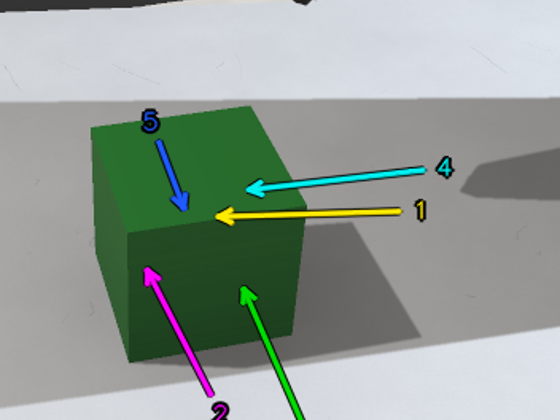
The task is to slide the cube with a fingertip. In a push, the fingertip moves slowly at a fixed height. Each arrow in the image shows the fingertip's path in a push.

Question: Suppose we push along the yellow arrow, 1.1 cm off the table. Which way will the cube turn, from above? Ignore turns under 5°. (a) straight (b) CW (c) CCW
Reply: c

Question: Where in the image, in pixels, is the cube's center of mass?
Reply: [191, 231]

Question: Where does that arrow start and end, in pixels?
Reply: From [399, 211] to [218, 216]
